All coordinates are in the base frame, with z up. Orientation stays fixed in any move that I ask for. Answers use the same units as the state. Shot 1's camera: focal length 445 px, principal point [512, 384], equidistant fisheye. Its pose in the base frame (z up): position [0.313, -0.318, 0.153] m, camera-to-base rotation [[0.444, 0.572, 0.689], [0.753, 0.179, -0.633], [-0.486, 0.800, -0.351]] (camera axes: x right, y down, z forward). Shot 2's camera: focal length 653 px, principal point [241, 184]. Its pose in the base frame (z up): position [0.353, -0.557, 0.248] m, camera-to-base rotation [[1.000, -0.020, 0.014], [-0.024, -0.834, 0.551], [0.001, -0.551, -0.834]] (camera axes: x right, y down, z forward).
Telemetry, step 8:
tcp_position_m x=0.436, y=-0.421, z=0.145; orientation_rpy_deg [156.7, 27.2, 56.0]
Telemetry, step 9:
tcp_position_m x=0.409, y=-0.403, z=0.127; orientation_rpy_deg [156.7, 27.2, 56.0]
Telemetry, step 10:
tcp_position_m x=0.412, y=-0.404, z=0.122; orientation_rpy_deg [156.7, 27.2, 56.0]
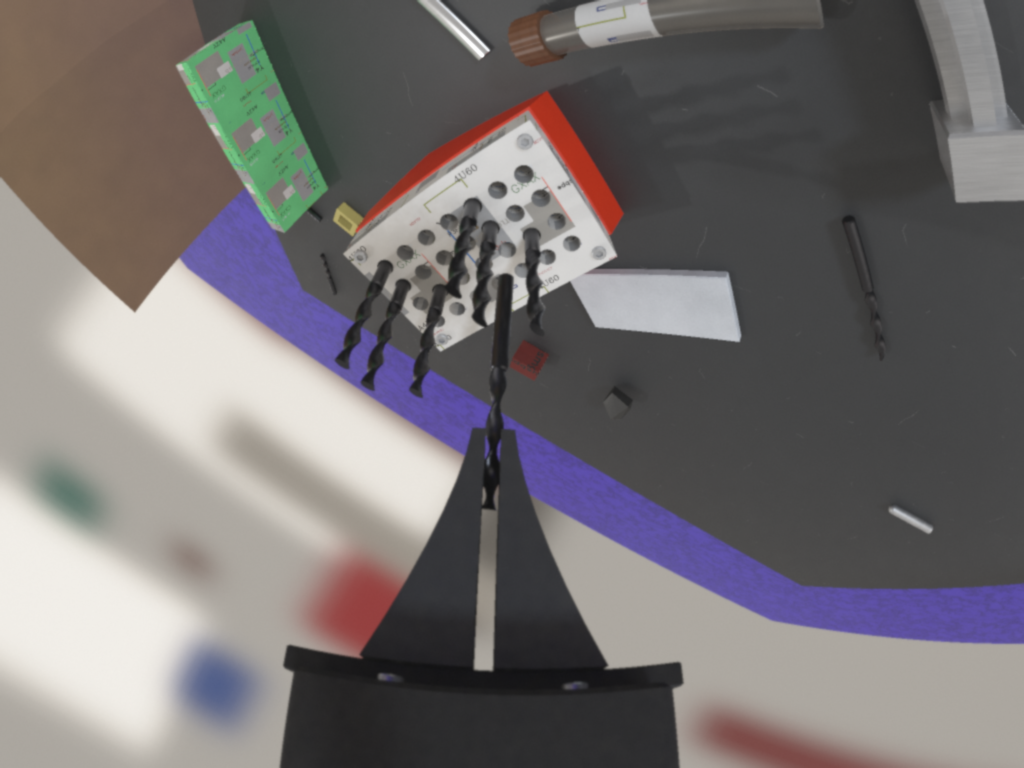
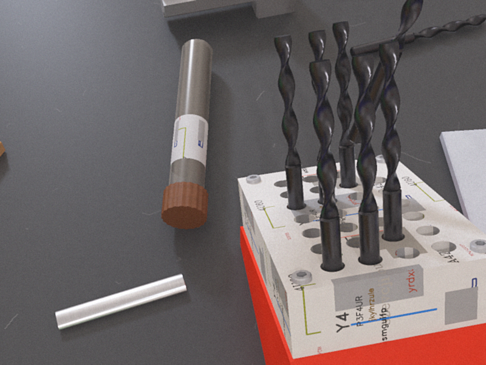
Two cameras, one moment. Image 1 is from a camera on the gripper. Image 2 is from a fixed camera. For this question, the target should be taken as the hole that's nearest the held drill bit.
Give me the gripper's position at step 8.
x=0.436, y=-0.421, z=0.145
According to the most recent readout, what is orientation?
[156.7, 27.2, 56.0]
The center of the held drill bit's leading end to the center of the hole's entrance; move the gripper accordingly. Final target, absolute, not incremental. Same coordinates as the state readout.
x=0.414, y=-0.416, z=0.105
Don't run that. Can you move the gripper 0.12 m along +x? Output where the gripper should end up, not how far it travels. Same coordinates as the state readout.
x=0.532, y=-0.404, z=0.122
